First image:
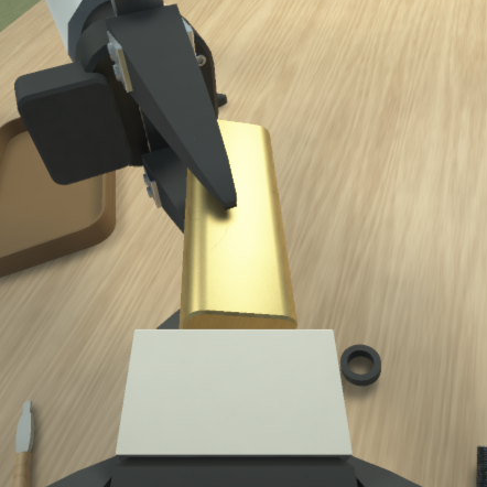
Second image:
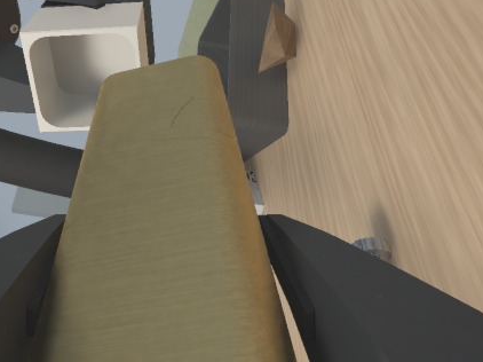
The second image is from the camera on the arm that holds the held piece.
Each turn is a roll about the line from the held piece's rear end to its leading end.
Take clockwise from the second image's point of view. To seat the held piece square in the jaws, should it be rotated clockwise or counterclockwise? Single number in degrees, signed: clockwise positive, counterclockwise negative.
13
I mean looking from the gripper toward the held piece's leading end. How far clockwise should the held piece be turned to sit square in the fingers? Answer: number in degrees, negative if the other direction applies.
13
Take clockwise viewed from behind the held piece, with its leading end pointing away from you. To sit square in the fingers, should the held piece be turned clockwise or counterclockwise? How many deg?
Clockwise, 13°
